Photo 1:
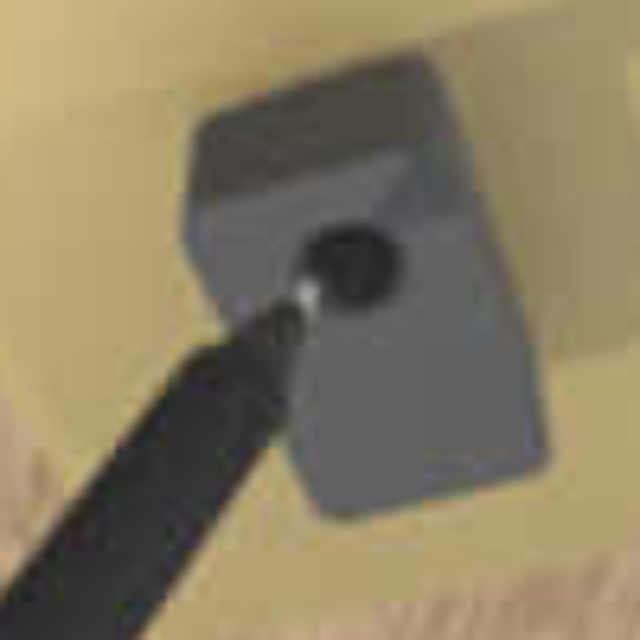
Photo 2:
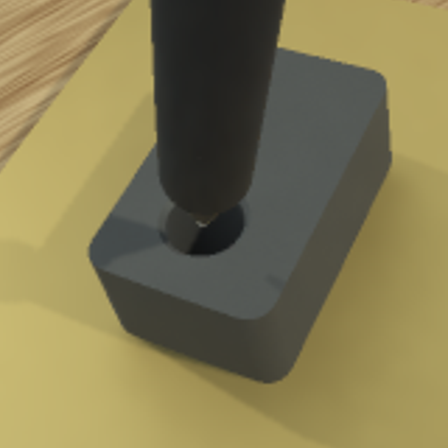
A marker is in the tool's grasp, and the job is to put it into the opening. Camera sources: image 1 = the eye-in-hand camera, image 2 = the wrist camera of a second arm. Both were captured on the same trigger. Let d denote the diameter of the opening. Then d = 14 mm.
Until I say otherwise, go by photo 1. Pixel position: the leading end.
[311, 285]
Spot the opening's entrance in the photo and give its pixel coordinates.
[351, 273]
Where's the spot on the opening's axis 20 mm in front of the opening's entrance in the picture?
[354, 377]
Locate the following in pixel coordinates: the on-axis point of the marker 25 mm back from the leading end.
[228, 400]
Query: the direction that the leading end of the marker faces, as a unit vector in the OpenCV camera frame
[0.36, -0.46, 0.81]
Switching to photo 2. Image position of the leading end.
[202, 223]
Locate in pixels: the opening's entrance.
[203, 219]
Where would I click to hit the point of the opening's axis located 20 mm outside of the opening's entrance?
[180, 143]
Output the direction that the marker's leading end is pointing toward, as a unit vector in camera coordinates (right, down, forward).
[-0.14, 0.44, 0.89]
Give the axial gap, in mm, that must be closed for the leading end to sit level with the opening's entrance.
6.7 mm
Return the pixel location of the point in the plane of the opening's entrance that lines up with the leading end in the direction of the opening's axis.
[210, 246]
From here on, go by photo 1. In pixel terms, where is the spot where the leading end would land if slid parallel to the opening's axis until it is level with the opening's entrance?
[311, 252]
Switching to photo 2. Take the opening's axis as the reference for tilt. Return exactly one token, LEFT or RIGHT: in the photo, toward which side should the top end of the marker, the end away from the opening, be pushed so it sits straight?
LEFT
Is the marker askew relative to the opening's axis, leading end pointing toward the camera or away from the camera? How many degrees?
away, 20°
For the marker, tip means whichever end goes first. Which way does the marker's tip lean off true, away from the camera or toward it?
Away
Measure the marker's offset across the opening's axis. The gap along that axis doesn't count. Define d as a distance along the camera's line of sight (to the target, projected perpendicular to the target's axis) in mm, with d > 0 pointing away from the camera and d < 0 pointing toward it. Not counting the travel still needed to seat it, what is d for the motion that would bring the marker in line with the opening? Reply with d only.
6.0
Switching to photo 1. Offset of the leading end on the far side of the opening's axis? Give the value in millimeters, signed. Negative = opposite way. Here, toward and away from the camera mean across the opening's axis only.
-3.3
